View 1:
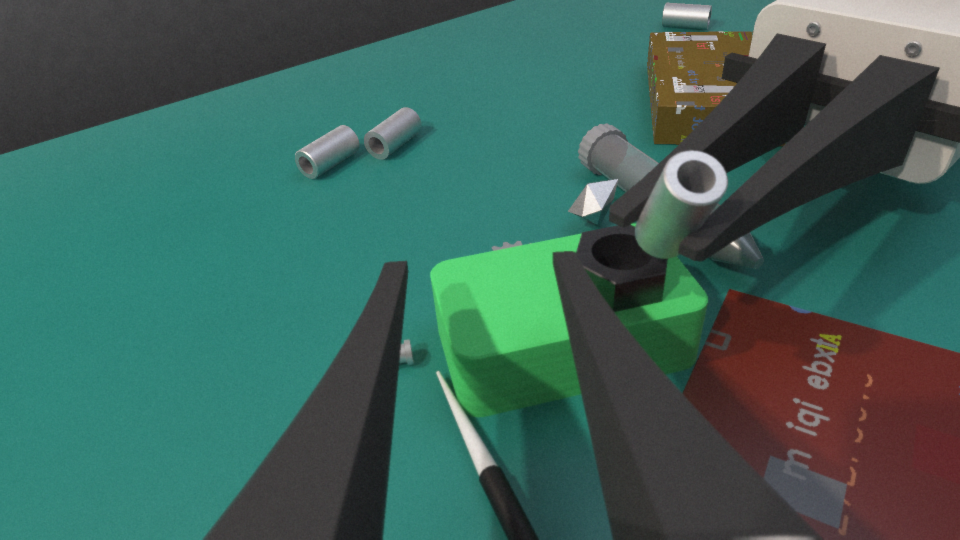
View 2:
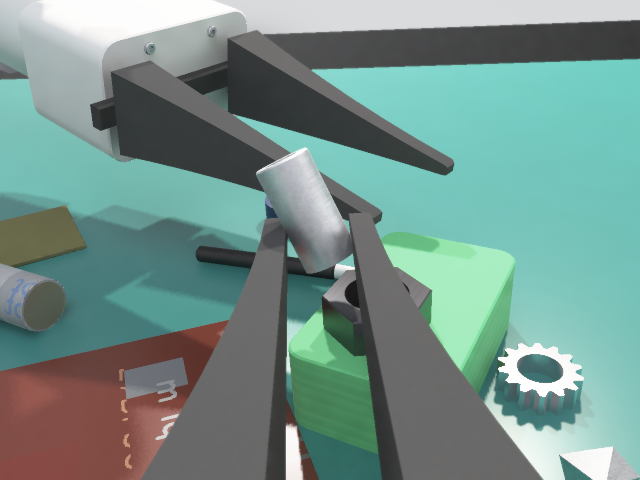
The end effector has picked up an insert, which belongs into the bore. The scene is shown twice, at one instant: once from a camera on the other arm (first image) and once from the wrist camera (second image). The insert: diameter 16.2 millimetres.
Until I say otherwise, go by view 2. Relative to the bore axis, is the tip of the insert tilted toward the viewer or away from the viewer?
toward
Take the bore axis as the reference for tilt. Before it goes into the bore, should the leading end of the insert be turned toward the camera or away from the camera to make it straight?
away
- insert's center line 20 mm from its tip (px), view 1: (682,200)
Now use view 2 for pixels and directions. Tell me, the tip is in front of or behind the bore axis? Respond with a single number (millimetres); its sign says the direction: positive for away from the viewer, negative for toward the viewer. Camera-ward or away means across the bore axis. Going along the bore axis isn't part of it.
-1.4
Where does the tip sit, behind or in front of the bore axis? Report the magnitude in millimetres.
1.4 mm in front
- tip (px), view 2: (331,259)
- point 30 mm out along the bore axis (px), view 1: (629,169)
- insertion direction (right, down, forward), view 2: [0.05, 0.88, 0.47]
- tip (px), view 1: (662,233)
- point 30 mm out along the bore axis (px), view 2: (375,201)
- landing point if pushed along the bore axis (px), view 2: (333,296)
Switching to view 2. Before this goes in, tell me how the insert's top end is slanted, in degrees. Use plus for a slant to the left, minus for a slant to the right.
+24°
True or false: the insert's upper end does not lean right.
true
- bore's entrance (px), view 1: (622,251)
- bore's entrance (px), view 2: (376,292)
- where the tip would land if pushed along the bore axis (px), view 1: (657,267)
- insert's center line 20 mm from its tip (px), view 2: (300,197)
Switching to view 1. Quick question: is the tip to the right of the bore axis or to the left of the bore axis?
right
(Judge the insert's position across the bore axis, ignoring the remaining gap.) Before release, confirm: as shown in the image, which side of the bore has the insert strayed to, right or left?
Right
